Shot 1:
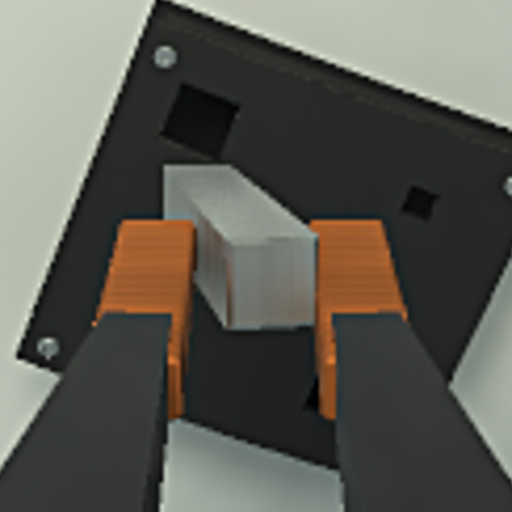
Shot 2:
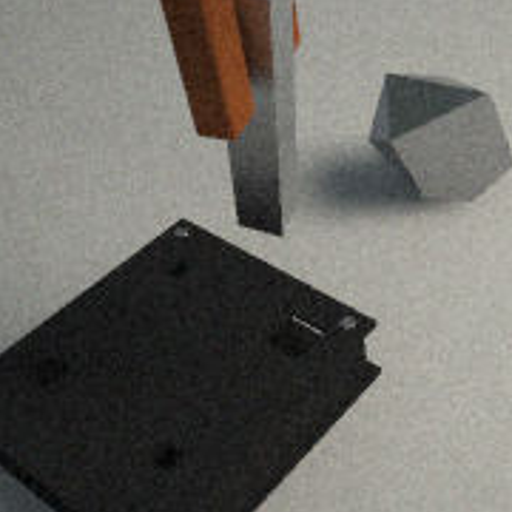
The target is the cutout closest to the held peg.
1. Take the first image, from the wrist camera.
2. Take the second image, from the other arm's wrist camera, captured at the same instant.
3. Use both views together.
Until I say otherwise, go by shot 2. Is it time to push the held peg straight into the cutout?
No. Tilt the held peg's rear end 5° left and 14° away from the camera, pivoting on its tip. Roll it 22° clockwise, as seen from its rear end. Shift the held peg 1.1 mm away from the camera. Then guide it straight in.
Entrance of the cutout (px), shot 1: x=199, y=123
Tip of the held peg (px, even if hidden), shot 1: x=195, y=197
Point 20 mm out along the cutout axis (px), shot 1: x=195, y=155
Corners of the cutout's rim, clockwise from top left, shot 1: x=181, y=83, x=241, y=106, x=217, y=162, x=159, y=139
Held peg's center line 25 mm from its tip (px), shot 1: x=219, y=223
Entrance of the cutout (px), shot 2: x=294, y=334
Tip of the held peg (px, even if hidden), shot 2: x=268, y=215
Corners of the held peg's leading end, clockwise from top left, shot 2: x=256, y=194, x=294, y=205, x=281, y=236, x=241, y=225
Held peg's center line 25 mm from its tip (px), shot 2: x=262, y=141
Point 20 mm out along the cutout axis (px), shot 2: x=283, y=283
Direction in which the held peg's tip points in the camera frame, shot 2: [-0.12, 0.52, 0.85]
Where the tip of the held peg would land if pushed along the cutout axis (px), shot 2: x=295, y=337
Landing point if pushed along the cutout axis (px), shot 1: x=205, y=120
